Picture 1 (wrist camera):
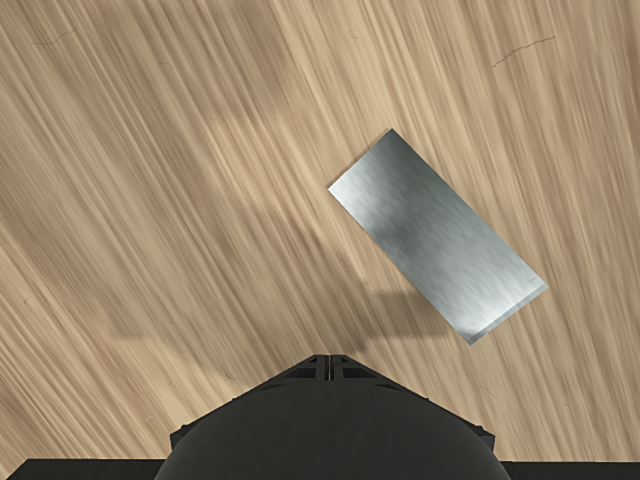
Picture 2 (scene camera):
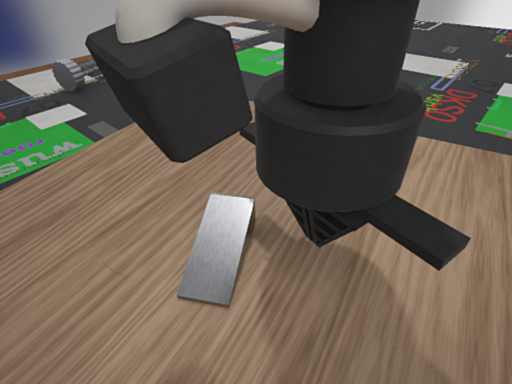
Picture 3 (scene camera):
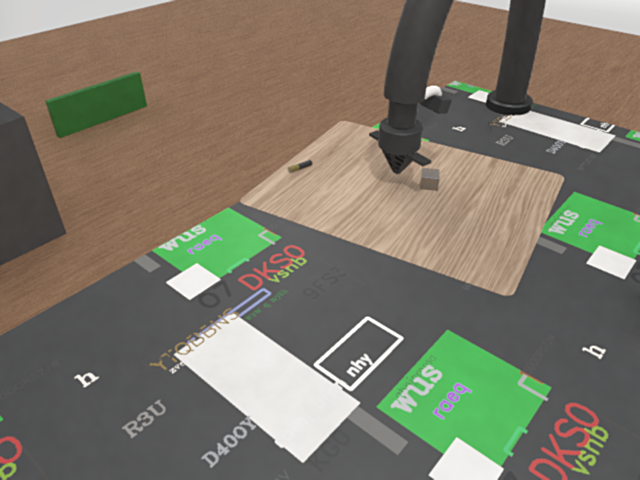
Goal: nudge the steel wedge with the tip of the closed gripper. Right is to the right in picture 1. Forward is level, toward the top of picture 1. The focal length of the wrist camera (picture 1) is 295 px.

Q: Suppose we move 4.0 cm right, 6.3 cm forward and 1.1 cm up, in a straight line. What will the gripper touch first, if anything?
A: Nothing

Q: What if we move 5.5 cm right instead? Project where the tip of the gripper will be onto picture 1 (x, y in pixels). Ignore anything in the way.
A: (488, 365)

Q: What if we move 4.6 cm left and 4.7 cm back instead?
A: (210, 468)
